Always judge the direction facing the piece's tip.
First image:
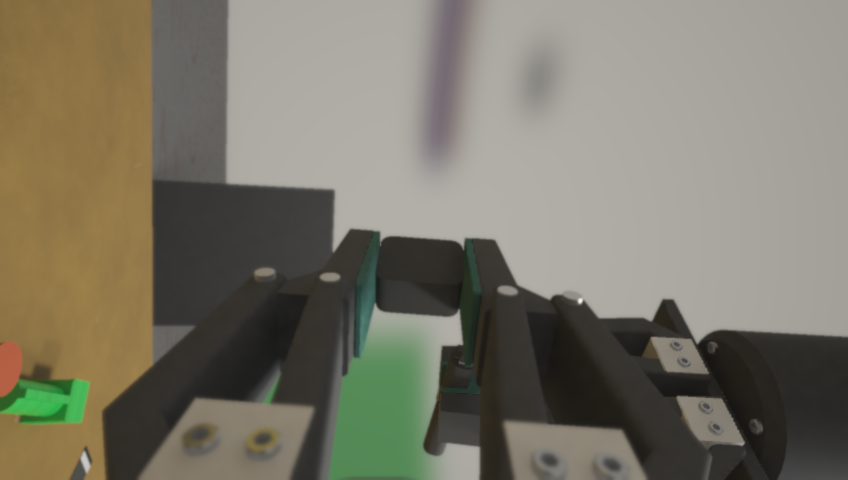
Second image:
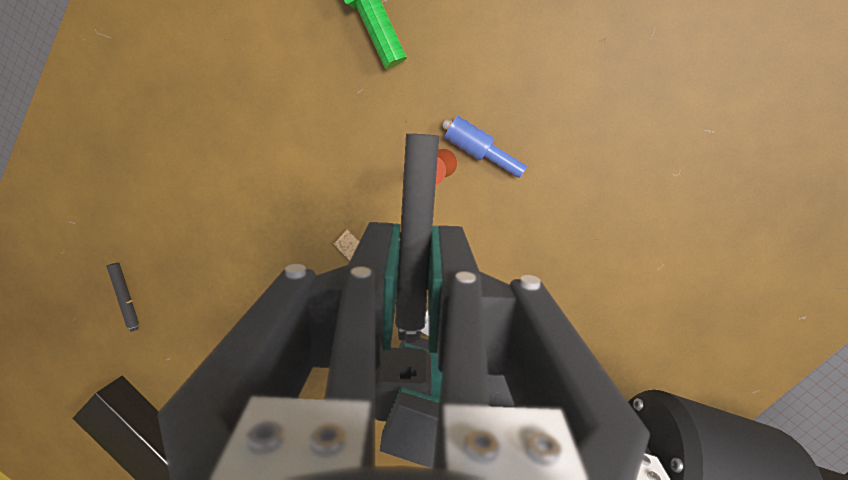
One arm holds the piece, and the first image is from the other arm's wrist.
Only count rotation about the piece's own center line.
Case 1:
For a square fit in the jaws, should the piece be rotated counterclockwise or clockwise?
counterclockwise
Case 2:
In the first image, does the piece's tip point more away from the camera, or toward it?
toward
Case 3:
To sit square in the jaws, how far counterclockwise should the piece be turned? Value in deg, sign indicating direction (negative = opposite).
10
